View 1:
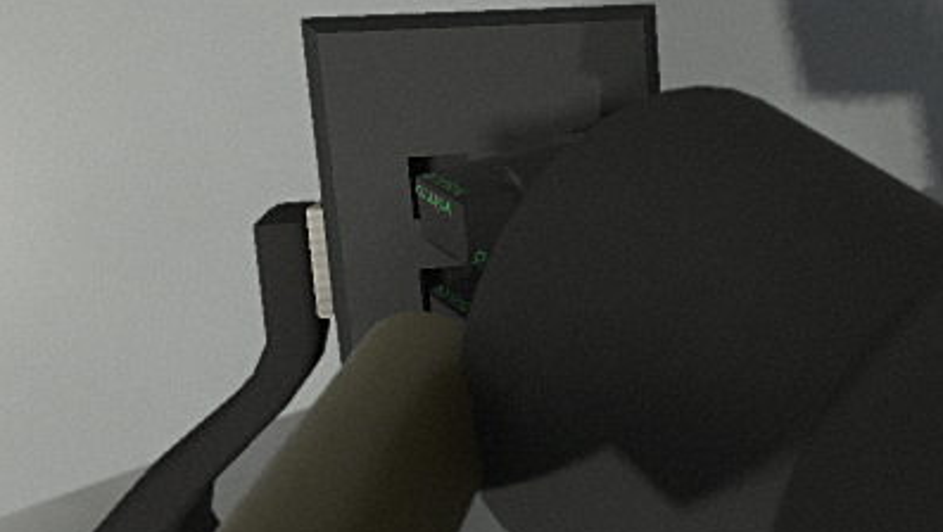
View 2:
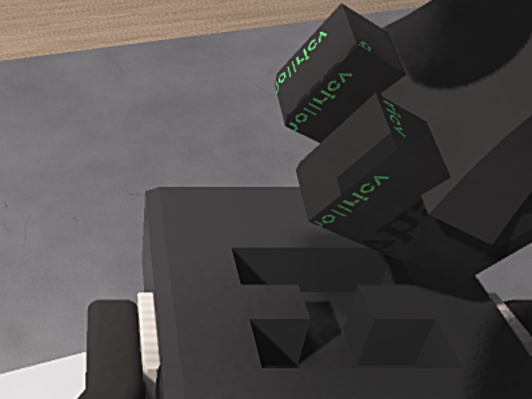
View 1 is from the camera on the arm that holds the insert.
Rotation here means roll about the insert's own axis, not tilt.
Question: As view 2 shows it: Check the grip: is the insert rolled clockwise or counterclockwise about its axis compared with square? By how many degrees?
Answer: Clockwise, 2°
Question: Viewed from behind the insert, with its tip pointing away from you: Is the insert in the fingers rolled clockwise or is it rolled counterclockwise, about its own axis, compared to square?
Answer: Clockwise
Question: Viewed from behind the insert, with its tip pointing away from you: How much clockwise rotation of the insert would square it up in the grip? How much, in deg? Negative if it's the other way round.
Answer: -2
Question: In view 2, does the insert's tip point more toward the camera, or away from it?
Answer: Away
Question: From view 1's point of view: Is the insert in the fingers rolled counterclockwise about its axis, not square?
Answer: No
